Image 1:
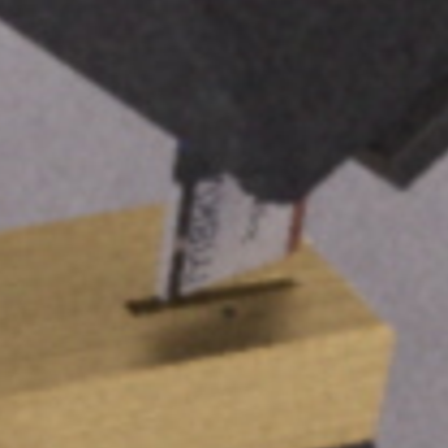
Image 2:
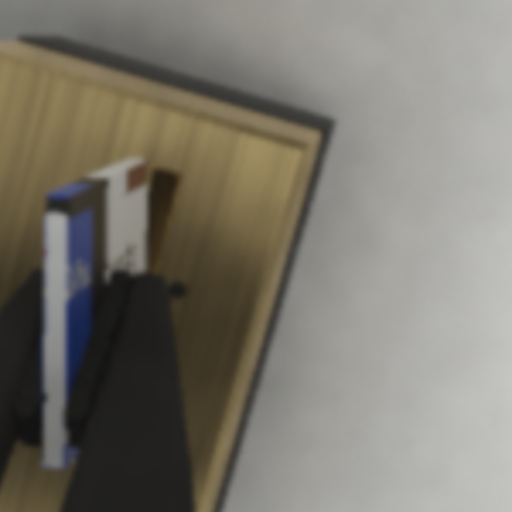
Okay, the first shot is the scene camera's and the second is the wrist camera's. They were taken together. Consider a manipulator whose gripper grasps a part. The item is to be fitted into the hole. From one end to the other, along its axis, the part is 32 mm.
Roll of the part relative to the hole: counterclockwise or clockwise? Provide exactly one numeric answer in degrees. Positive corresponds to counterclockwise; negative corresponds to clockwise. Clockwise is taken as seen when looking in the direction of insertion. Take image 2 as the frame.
13
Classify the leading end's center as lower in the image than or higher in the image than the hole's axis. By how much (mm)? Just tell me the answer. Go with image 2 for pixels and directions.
Higher, 1.8 mm
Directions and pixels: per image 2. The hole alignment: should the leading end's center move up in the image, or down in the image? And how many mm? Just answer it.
Down, 1.8 mm
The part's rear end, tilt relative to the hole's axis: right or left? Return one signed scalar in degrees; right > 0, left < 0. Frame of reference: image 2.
0
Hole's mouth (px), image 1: [211, 294]
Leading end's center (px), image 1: [227, 273]
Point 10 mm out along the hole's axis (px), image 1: [221, 233]
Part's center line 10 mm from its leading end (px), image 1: [236, 212]
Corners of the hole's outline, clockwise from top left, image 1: [124, 303], [287, 273], [298, 285], [134, 315]
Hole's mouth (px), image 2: [137, 277]
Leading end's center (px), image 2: [135, 267]
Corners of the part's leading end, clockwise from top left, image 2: [128, 158], [148, 159], [142, 372], [123, 371]
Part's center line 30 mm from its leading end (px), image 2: [61, 329]
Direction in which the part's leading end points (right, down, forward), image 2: [0.00, -0.16, 0.99]
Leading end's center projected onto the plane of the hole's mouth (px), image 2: [141, 262]
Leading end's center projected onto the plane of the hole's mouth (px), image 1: [224, 292]
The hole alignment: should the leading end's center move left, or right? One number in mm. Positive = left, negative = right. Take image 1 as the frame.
1.6
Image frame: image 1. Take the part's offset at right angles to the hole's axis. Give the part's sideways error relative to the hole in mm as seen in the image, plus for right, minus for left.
+1.6 mm
